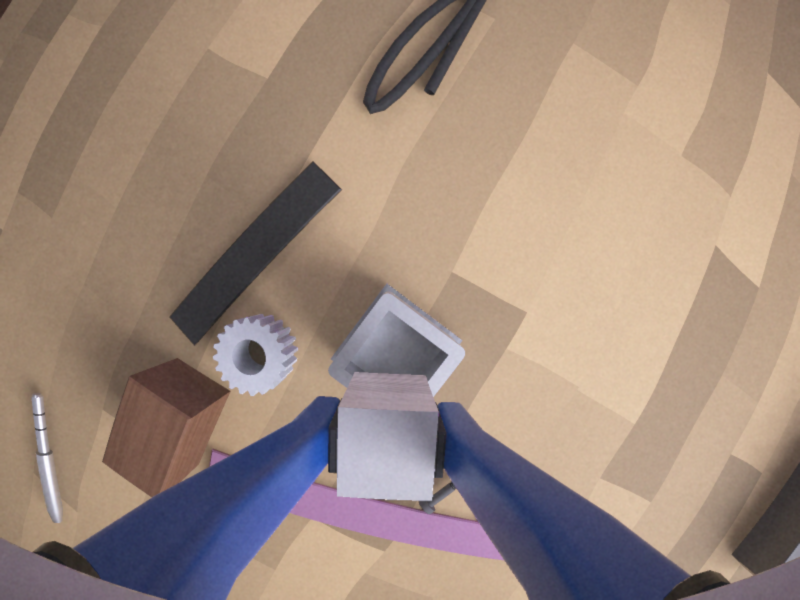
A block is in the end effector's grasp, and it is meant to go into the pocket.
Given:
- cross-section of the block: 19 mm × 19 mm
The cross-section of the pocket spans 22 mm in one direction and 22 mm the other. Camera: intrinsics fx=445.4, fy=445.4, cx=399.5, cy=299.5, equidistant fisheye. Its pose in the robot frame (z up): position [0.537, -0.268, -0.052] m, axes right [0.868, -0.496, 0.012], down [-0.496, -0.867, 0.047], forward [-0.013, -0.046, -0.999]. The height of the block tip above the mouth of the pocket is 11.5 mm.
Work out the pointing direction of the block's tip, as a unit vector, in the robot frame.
[-0.01, -0.02, -1.00]

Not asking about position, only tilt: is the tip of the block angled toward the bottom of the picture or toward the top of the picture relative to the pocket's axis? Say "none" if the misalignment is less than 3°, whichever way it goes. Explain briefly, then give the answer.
Tip at [388, 407]
30 mm back along its center line: [386, 445]
If it were straight, that would be at [386, 448]
The difference has a component of 2.8 px toward the top of the picture
At about 4.42 px/mm, that's 2.8 / 4.42 = 0.6 mm
Its back end leans asin(0.6 / 30) = 1° that way, so its tip points toward the bottom of the picture
Answer: none

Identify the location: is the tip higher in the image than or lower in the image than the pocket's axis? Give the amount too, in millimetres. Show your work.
Tip at [388, 407], pocket at [396, 362]
Gap along the axis ≈ 11.5 mm
Pushed straight in, it lands at [389, 396]
Its miss has a component of 34.4 px toward the bottom of the picture
Scale that way ≈ 3.29 px/mm
Offset = 34.4 / 3.29 = 10.5 mm
Answer: Lower, 10.5 mm

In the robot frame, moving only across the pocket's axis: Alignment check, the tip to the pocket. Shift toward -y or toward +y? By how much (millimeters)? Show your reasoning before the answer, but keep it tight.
Move to the right ≈ 2.2 mm, along [0.87, -0.50, 0.00]
Move toward the bottom of the picture ≈ -10.5 mm, along [-0.50, -0.87, 0.00]
y: 2.2 × -0.5 + -10.5 × -0.87 = 8.0 mm
Answer: +y, 8.0 mm

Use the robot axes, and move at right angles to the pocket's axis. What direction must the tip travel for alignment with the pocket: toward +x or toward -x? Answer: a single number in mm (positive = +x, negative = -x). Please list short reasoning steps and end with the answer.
Move to the right ≈ 2.2 mm, along [0.87, -0.50, 0.00]
Move toward the bottom of the picture ≈ -10.5 mm, along [-0.50, -0.87, 0.00]
x: 2.2 × 0.87 + -10.5 × -0.5 = 7.2 mm
Answer: 7.2

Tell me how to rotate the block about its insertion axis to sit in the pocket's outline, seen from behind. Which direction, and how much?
Clockwise, 34 degrees
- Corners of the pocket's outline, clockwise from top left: [388, 310], [448, 354], [403, 412], [344, 369]
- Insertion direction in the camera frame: [-0.01, -0.05, 1.00]
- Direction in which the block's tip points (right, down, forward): [-0.01, -0.03, 1.00]
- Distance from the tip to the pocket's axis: 10.7 mm
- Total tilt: 1°
